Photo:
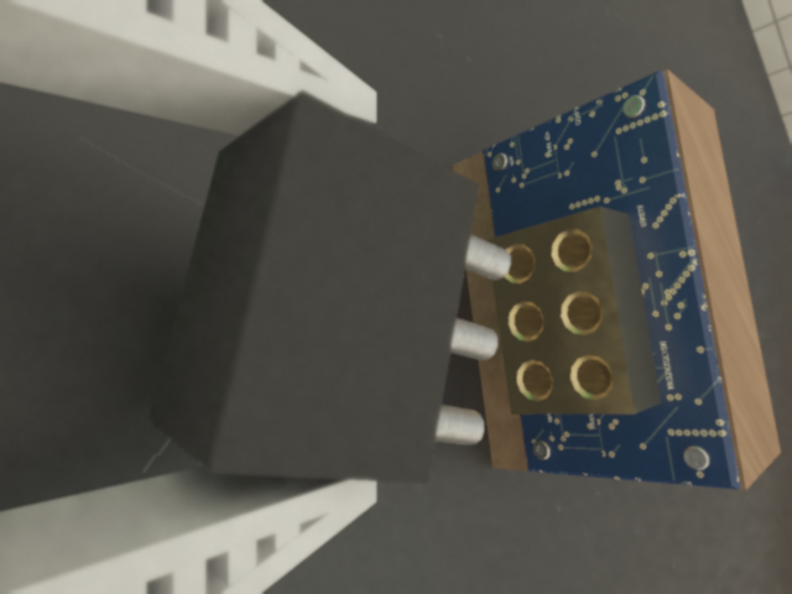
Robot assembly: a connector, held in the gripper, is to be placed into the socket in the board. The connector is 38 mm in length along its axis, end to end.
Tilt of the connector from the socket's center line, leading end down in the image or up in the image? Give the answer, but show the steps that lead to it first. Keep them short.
Leading end at [456, 341]
30 mm back along its center line: [279, 293]
If it were straight, that would be at [289, 358]
The difference has a component of 67.2 px up in the image
At about 8.52 px/mm, that's 67.2 / 8.52 = 7.9 mm
Its tail end leans asin(7.9 / 30) = 15° that way, so its leading end points down in the image
Final answer: down
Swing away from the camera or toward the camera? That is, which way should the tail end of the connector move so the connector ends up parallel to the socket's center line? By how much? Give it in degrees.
toward, 6°
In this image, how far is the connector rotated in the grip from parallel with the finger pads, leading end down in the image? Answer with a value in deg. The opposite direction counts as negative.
+14
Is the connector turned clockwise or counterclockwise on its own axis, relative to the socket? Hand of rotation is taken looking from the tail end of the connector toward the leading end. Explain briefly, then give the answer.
Across its leading end, its midline runs from [441, 431] to [471, 257]
Matched to the socket, that would run from [451, 432] to [461, 259]
So it's rolled about 9° clockwise
Final answer: clockwise
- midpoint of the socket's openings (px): [552, 317]
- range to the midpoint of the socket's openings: 10.6 cm
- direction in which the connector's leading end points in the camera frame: [0.78, 0.25, 0.57]
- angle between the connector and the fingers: 16°
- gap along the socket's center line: 30.2 mm
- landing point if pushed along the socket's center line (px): [554, 331]
